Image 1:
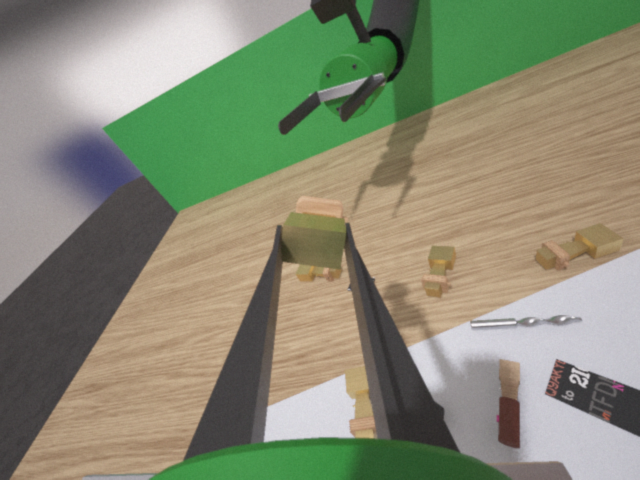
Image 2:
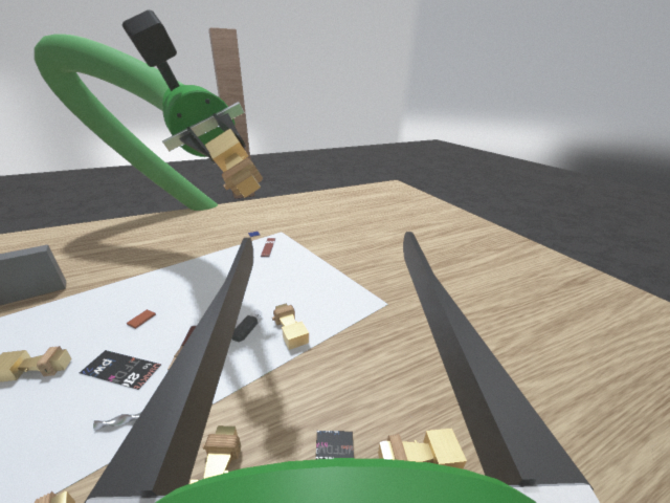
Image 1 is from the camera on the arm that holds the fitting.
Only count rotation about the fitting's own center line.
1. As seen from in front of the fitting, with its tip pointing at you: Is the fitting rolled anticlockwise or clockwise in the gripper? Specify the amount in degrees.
Anticlockwise, 8 deg

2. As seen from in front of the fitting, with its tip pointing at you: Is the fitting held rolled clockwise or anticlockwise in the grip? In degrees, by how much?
Anticlockwise, 8 deg

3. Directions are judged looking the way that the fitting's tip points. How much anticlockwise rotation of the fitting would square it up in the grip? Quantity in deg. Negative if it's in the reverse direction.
+8
